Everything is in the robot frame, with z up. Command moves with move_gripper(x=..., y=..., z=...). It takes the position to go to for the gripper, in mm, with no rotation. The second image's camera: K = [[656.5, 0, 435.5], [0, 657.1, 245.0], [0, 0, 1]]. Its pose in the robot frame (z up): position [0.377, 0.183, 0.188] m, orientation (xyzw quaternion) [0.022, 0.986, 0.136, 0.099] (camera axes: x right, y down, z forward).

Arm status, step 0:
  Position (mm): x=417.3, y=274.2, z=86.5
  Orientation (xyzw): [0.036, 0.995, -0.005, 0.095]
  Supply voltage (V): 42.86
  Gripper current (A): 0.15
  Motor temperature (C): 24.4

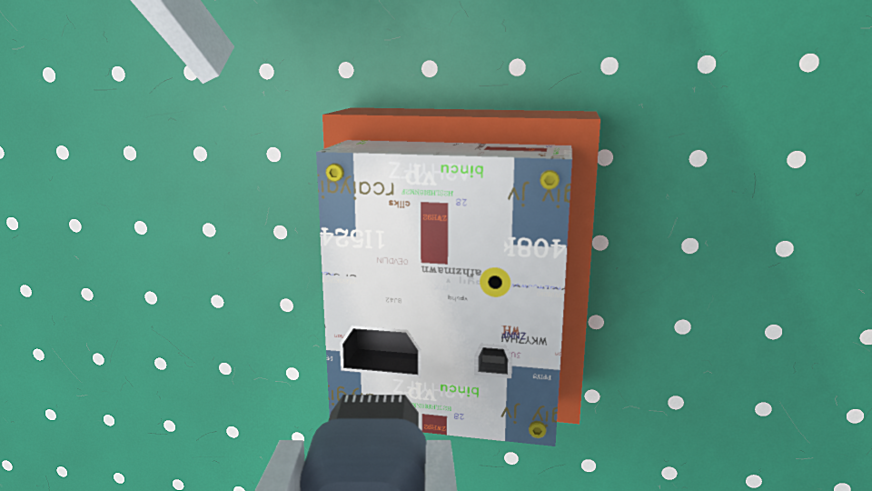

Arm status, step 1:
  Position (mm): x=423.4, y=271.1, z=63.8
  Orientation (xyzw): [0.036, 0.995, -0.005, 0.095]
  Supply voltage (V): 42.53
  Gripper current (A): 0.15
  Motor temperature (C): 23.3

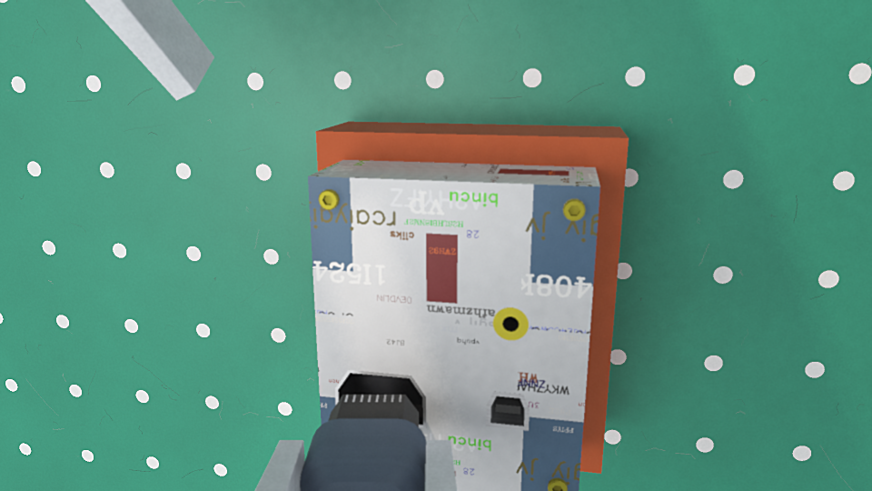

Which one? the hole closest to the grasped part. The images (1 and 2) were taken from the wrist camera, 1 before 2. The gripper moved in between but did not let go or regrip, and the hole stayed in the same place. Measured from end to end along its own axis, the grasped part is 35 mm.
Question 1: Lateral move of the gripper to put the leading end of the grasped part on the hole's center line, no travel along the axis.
move_gripper(x=423.3, y=268.8, z=63.8)
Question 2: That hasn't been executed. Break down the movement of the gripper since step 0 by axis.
x=6.1, y=-3.1, z=-22.7
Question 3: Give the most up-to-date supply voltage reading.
42.53 V
